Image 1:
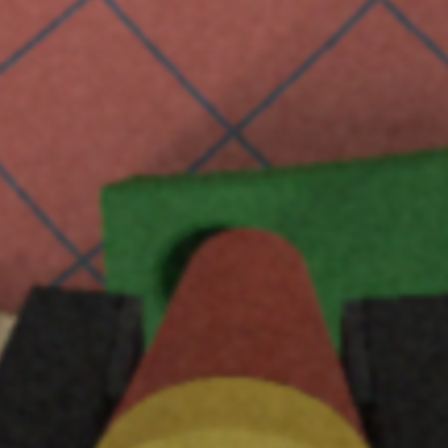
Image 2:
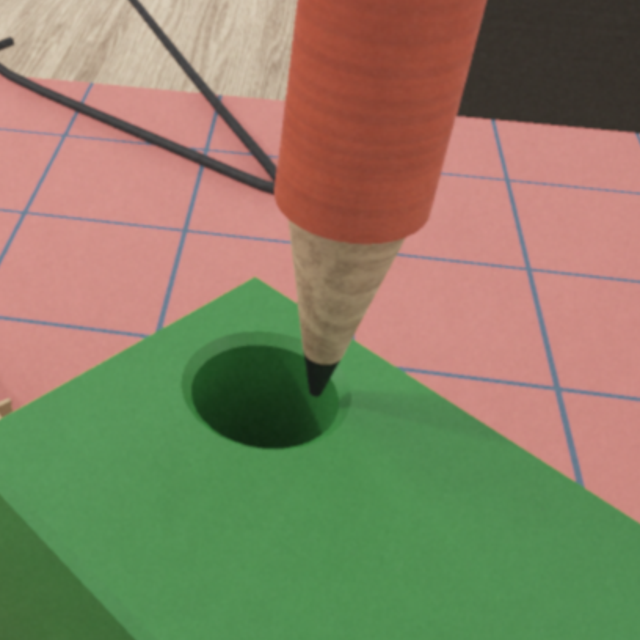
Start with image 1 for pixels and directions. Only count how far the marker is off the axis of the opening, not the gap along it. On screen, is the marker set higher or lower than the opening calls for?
higher
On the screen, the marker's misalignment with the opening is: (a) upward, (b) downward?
(a) upward
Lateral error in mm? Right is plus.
5.3 mm
